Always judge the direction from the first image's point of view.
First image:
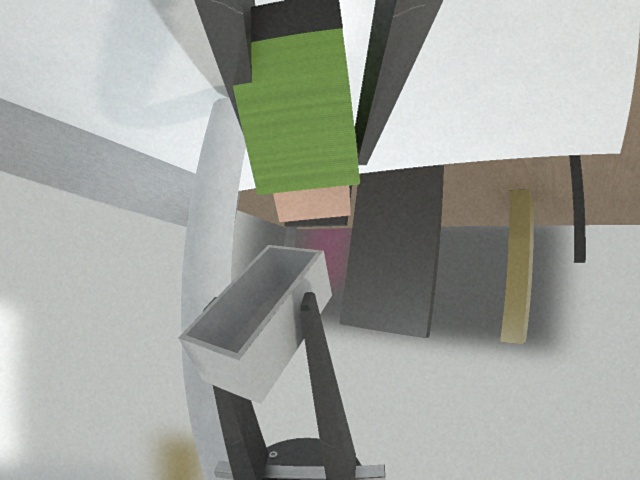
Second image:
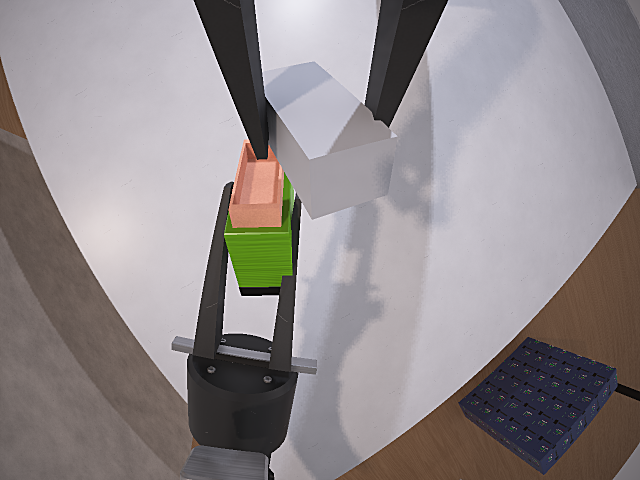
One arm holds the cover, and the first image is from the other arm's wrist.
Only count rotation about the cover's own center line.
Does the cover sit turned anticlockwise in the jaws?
No
